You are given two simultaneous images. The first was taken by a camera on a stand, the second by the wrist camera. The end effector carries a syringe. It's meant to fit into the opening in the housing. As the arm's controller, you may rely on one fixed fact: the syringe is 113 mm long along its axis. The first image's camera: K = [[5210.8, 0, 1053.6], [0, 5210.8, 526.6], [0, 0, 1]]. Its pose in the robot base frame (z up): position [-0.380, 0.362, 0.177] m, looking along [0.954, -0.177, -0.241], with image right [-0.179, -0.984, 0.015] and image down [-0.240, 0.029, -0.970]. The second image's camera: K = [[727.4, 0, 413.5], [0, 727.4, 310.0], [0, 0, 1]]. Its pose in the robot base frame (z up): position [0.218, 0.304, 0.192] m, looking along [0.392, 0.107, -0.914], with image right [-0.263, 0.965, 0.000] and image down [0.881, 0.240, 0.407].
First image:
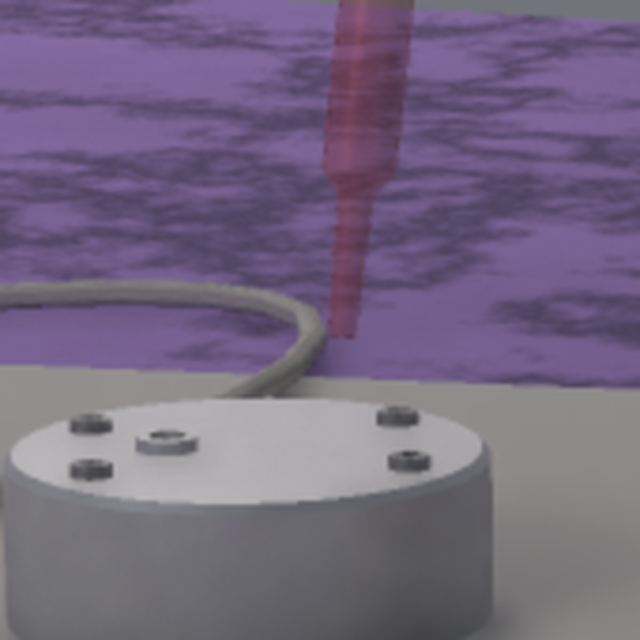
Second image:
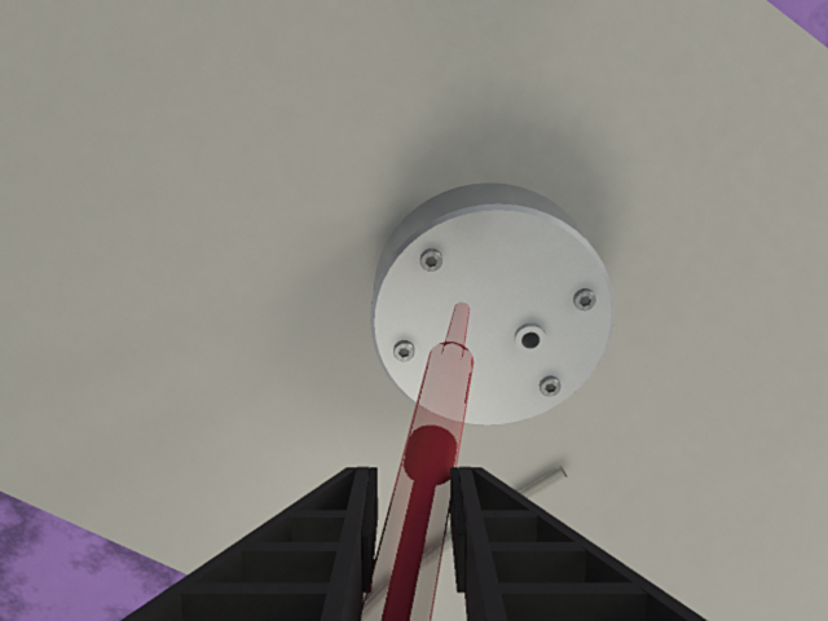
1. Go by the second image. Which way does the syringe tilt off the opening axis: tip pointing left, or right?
right

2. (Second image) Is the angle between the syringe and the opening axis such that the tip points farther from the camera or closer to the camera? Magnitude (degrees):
closer, 4 deg

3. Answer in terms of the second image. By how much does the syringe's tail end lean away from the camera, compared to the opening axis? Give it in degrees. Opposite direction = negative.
4

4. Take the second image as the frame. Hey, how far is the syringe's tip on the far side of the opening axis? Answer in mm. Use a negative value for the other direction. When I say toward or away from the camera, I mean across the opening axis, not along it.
-19.7

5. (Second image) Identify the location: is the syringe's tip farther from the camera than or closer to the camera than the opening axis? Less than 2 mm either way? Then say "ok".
closer
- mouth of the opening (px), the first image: (166, 435)
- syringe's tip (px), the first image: (341, 336)
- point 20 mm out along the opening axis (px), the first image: (162, 284)
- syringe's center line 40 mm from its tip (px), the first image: (374, 25)
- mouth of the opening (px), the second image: (530, 340)
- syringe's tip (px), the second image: (462, 309)
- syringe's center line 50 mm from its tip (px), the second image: (431, 453)
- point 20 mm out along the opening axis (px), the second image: (543, 378)
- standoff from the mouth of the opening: 14.6 mm
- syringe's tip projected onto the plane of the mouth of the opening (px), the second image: (458, 285)
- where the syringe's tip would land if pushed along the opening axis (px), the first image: (343, 447)
